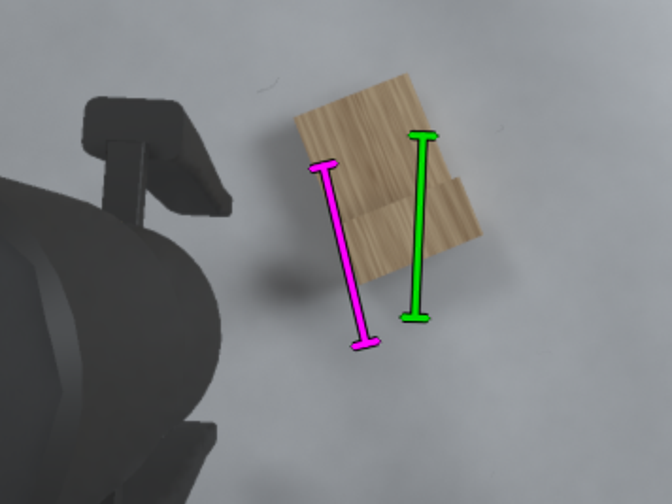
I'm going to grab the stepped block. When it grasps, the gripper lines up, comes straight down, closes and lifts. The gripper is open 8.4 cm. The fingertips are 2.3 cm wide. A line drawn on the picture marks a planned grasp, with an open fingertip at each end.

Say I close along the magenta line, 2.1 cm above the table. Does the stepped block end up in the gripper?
Yes
